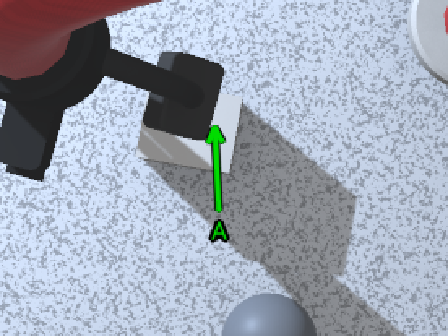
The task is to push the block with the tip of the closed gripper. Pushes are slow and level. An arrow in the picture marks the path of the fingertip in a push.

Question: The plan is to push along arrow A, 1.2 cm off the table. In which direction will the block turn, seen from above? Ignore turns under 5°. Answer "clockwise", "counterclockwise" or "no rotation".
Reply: counterclockwise

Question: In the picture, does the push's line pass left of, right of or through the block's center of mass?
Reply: Right of it

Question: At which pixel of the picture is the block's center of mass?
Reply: (191, 129)

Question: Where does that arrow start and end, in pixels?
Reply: From (218, 209) to (214, 128)
